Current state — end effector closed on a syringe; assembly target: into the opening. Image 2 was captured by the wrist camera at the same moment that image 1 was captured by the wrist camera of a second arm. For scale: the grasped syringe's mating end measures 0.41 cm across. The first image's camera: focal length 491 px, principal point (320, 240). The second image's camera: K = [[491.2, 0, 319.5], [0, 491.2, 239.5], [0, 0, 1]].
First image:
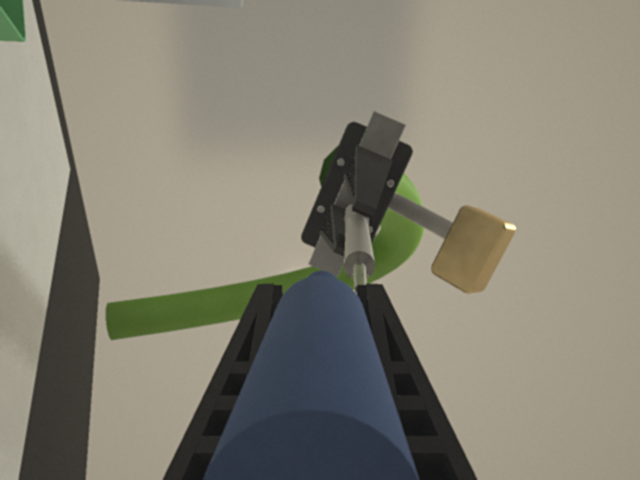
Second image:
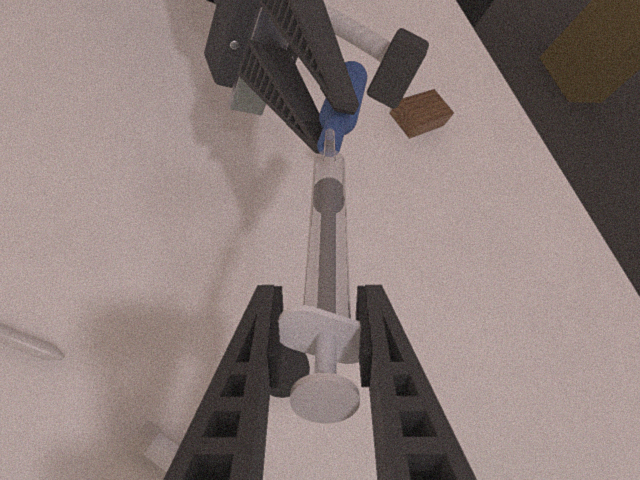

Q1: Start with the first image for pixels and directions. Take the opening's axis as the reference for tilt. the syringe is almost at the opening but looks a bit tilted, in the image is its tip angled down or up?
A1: its tip is angled down.

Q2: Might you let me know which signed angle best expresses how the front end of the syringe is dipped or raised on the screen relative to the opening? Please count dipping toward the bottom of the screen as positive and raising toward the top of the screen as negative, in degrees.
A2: +7°

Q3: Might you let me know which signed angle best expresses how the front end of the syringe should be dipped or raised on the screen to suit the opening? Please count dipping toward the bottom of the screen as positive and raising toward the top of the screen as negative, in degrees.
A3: -7°

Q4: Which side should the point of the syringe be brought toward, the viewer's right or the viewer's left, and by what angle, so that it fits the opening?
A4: The viewer's right, 3°

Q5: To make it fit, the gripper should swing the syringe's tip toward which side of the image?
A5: Right

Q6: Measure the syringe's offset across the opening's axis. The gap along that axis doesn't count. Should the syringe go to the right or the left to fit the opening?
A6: It should go to the left.

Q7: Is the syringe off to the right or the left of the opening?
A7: It's off to the right.

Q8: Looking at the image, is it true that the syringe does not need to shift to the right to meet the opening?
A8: Yes

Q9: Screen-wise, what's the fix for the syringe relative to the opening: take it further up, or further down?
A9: Take it further up on the screen.

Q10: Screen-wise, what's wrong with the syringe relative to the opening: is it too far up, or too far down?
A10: It's too far down on the screen.
